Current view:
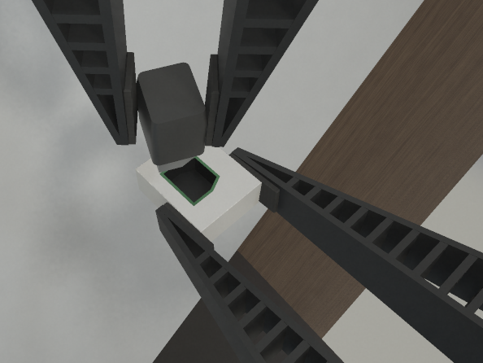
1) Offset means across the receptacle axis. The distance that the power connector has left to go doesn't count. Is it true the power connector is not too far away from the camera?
Yes
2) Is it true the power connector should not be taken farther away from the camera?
No
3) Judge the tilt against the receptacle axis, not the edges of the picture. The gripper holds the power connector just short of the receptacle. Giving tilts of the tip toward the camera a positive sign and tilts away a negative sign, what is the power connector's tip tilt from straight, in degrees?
-8.5°
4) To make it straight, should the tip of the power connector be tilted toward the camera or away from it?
The tip should be tilted 8.5° toward the camera.
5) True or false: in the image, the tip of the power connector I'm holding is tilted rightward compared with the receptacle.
False
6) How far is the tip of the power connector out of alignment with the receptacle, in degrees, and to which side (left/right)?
2.7 degrees, left
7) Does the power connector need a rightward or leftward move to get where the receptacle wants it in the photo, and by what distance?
Rightward, 7 mm
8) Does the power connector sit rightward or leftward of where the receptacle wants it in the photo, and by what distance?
Leftward, 7 mm
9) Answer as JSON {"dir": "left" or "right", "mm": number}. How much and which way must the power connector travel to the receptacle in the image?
{"dir": "right", "mm": 7}
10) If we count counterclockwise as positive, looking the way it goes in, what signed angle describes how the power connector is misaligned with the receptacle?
-24.8°
